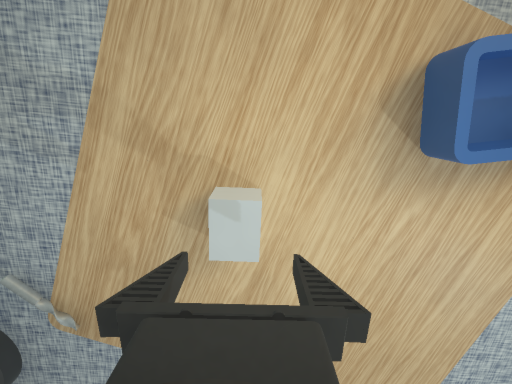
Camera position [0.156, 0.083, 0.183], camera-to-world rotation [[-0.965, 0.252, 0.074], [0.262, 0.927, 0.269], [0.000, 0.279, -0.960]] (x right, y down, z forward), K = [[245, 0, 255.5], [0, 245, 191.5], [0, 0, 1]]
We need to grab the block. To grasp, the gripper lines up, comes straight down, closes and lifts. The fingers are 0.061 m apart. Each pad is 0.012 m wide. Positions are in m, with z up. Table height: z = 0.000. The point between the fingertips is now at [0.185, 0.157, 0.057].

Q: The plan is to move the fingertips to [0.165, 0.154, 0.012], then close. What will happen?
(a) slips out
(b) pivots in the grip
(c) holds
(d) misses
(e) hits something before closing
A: e

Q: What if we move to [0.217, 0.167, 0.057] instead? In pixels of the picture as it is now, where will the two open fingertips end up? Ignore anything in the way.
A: [142, 286] and [244, 288]

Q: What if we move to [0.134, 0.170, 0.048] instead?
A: [278, 250] and [376, 253]

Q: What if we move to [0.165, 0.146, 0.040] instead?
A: [220, 222] and [317, 225]
